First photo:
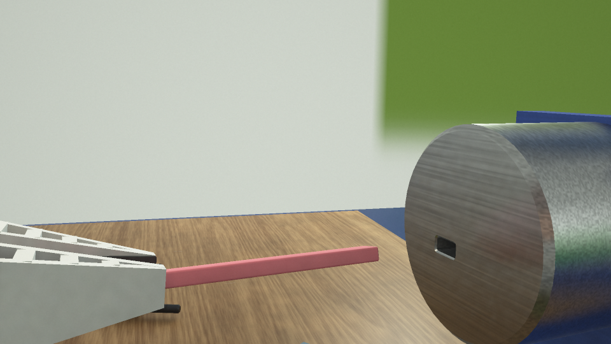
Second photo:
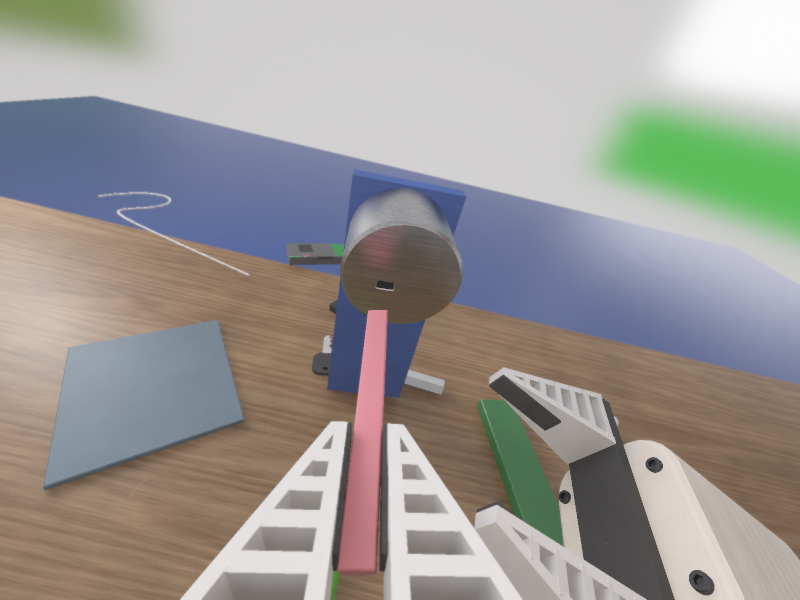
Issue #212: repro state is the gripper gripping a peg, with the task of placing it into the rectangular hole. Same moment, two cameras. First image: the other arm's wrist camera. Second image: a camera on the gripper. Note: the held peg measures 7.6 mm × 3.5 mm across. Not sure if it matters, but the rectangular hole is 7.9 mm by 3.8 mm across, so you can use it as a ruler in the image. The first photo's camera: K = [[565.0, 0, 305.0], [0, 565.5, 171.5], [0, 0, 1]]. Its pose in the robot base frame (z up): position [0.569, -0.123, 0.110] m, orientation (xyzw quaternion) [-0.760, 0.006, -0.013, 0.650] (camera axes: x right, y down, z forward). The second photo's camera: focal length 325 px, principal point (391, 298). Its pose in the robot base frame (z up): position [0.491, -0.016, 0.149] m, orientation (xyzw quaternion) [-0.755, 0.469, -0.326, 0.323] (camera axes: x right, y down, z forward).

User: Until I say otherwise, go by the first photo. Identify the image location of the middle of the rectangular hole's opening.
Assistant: (444, 247)

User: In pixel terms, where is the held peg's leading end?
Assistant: (371, 253)

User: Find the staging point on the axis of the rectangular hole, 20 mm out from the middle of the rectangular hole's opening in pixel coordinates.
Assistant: (376, 255)

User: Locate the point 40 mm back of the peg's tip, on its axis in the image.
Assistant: (209, 273)

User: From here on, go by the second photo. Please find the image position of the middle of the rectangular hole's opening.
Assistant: (385, 285)

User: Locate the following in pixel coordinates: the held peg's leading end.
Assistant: (377, 313)

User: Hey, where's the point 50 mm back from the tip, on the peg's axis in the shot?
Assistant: (368, 429)

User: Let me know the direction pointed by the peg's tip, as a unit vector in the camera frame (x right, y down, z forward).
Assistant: [0.02, -0.60, 0.80]

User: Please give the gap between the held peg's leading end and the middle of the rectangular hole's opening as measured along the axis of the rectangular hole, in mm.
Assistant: 20 mm

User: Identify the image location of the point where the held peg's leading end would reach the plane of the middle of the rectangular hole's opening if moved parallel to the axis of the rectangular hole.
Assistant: (379, 285)

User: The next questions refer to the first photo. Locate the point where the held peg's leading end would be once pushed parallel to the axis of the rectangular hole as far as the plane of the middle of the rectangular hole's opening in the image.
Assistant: (438, 245)

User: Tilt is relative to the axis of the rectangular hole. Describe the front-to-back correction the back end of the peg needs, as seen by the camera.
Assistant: Leaning toward the camera

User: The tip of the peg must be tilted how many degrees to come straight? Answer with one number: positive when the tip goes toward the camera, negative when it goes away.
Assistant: -2°

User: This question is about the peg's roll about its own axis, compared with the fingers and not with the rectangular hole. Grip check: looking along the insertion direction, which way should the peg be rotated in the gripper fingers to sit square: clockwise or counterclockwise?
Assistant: Clockwise

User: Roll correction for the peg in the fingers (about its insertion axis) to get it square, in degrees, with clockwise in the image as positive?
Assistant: 8°

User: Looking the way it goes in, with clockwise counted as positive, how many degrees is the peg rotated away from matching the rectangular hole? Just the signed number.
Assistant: -14

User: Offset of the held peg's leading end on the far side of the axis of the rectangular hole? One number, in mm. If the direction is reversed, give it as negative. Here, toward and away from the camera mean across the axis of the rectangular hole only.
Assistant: 3

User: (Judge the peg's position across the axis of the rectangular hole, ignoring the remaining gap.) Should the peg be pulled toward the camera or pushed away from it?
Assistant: pulled

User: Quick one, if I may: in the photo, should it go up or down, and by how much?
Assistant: Down, 1 mm

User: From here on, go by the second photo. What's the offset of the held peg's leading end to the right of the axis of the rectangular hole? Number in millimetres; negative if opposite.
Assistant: -3

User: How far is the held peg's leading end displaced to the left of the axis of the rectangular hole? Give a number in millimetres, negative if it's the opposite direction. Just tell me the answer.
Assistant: 3

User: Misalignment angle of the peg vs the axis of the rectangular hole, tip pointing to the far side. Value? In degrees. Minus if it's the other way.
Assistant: -1
